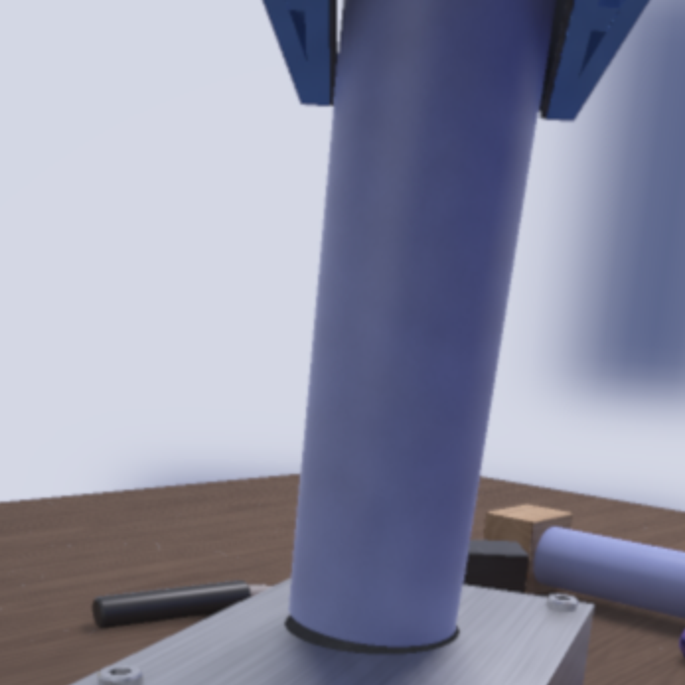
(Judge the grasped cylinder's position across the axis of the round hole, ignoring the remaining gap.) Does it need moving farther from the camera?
No.

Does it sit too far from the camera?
Yes.

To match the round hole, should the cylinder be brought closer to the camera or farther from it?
Closer

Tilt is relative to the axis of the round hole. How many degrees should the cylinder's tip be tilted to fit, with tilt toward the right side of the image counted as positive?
4°

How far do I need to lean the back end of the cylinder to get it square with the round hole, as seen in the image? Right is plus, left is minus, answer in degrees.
-4°

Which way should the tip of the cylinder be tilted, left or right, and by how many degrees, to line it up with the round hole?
Right, 4 degrees

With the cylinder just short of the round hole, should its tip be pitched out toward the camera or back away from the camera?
Out toward the camera

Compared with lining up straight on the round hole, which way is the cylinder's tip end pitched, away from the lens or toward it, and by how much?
Away from the lens, 2°

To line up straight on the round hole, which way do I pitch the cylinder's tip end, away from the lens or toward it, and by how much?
Toward the lens, 2°
